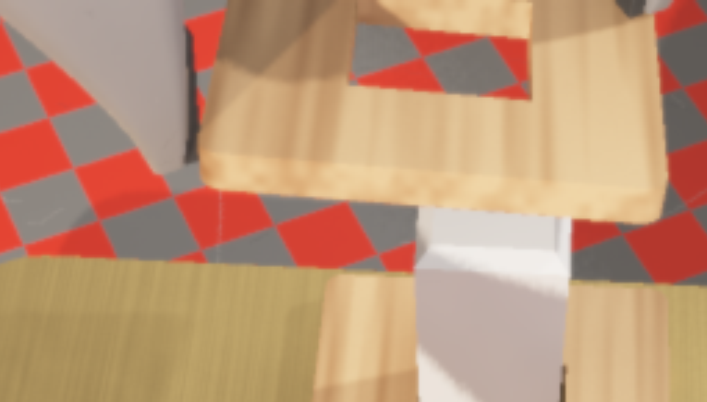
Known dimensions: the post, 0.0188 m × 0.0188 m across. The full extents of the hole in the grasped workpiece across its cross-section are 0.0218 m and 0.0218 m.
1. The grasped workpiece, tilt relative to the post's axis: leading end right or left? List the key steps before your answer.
Leading end at [440, 78]
10 mm back along its center line: [444, 2]
If it were straight, that would be at [438, 11]
The difference has a component of 5.6 px right
At about 8.49 px/mm, that's 5.6 / 8.49 = 0.7 mm
Its back end leans asin(0.7 / 10) = 4° that way, so its leading end points left
Final answer: Left
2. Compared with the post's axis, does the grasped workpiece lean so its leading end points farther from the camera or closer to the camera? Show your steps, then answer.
If it were straight, the grasped workpiece would be seen about 48° from end-on
It's seen about 58° from end-on
Its back end leans 58 - 48 = 10° farther from the camera, so its leading end points closer to the camera
Final answer: Closer
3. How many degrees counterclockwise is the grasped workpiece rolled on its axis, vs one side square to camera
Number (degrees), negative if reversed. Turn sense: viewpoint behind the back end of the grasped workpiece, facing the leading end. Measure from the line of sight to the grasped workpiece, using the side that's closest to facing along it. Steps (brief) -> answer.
Across its leading end, its midline runs from [224, 60] to [651, 97]
Square to the camera, that would run from [224, 60] to [651, 97]
So it's rolled about 0°
Final answer: 0
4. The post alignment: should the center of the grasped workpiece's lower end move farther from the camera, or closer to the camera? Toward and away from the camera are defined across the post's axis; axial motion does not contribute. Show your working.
Leading end at [440, 78], post at [495, 201]
Gap along the axis ≈ 6.3 mm
Pushed straight on, it lands at [440, 118]
Its miss has a component of 83.2 px farther from the camera
Scale that way ≈ 5.91 px/mm
Offset = 83.2 / 5.91 = 14.1 mm
Final answer: Closer
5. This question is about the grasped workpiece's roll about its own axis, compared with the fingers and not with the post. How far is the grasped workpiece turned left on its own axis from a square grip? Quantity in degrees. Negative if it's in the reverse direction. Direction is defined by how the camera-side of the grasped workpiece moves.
32
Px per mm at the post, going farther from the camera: 6.1
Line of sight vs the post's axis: 44 degrees
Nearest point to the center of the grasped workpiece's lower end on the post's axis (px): [495, 163]
